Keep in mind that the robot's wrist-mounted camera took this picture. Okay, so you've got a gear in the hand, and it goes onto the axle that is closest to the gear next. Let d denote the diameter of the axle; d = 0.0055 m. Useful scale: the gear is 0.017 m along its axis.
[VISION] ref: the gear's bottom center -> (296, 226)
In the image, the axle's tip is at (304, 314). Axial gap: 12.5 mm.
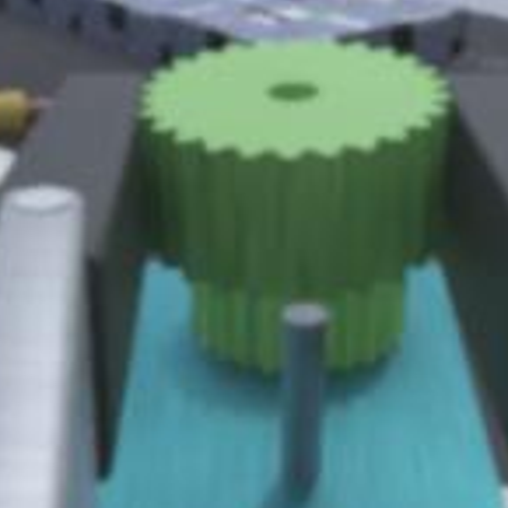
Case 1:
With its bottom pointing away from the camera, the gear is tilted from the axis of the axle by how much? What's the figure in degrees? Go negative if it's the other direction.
5

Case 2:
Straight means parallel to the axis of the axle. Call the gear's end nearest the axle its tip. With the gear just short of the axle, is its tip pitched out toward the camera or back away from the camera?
Back away from the camera

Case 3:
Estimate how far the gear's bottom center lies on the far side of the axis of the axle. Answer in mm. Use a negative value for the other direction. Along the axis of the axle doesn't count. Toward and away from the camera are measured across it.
-2

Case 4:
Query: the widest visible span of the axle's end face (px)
44 px

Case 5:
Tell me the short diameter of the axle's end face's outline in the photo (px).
20 px

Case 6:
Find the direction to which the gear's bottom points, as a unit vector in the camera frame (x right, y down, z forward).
[0.04, 0.94, 0.34]

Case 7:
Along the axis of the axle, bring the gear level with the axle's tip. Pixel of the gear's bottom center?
(294, 319)

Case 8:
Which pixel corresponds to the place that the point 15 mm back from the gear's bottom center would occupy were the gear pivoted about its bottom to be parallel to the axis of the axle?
(298, 106)
